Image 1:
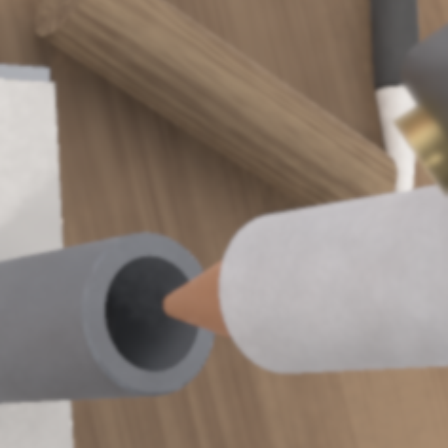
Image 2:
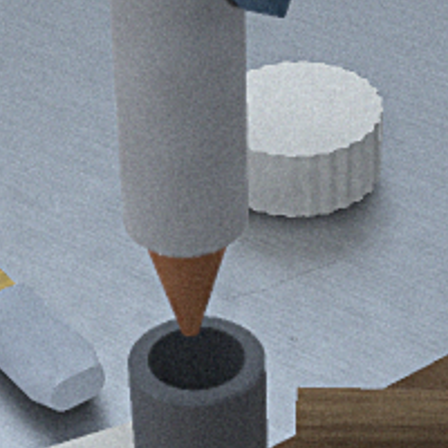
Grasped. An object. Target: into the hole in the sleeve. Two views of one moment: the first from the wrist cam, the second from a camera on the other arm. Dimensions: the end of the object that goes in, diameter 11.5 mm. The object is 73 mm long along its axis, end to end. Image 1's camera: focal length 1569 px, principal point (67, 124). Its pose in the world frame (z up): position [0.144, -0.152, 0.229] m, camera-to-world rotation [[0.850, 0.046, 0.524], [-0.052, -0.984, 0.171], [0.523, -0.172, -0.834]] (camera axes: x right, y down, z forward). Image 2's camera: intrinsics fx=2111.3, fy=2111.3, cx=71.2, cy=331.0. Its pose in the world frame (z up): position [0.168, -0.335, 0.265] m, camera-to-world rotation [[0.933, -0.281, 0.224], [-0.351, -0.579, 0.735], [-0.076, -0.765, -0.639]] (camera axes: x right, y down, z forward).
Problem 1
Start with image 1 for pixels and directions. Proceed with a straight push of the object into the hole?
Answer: No. Move the object 0.6 mm toward the bottom of the picture. Then guide it straight in.
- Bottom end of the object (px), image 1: (172, 305)
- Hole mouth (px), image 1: (152, 313)
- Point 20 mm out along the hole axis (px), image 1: (269, 298)
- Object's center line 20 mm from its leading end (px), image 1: (295, 291)
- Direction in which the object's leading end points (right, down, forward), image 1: [-0.53, 0.16, 0.83]
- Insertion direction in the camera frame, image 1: [-0.52, 0.17, 0.83]
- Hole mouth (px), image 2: (196, 357)
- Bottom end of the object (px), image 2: (190, 330)
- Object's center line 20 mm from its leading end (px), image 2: (185, 203)
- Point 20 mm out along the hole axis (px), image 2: (190, 233)
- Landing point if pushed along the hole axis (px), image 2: (191, 356)
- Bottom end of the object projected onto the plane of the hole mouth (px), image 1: (149, 308)

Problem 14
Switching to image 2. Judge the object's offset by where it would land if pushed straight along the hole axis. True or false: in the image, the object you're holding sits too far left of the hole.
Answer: True

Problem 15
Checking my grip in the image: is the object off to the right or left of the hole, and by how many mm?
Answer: Left, 0.6 mm
